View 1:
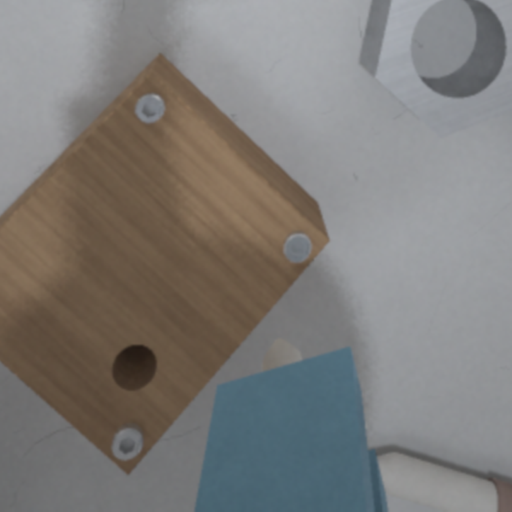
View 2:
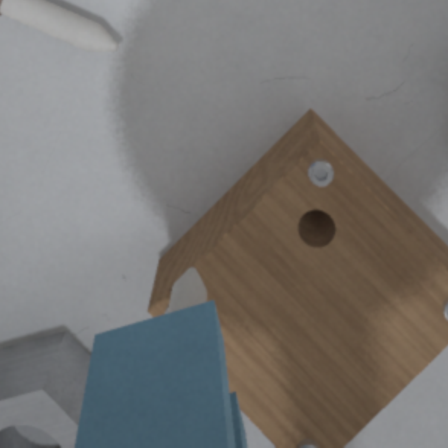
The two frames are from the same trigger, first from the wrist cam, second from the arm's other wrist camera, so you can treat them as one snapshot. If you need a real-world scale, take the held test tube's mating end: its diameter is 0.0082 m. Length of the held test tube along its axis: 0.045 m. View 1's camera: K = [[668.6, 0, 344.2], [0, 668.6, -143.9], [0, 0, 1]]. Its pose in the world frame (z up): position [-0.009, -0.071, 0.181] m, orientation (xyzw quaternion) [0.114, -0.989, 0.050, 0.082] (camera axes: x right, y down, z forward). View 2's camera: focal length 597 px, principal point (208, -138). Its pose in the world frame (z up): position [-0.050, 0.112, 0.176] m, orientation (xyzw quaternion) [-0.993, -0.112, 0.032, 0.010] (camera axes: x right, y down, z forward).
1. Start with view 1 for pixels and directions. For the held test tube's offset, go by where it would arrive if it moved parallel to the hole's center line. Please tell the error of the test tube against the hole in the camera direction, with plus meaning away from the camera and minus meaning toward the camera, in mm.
-7.6 mm
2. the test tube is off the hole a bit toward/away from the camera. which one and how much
toward, 7.6 mm
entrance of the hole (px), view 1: (134, 367)
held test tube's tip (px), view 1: (279, 343)
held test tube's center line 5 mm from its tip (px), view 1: (281, 357)
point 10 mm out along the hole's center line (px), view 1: (127, 400)
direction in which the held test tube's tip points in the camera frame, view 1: [-0.18, 0.12, 0.98]
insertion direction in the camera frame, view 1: [-0.17, 0.08, 0.98]
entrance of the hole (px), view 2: (316, 228)
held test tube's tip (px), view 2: (192, 271)
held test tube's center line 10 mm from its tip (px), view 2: (188, 302)
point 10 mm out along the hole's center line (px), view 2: (321, 253)
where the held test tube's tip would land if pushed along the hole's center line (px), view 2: (195, 250)
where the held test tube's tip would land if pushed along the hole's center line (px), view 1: (276, 320)
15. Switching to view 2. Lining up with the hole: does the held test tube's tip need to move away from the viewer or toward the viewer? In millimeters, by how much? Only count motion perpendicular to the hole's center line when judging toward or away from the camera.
toward, 5.7 mm
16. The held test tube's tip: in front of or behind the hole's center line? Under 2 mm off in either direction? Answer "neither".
behind
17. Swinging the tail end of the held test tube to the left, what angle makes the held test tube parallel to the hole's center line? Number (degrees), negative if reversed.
-1
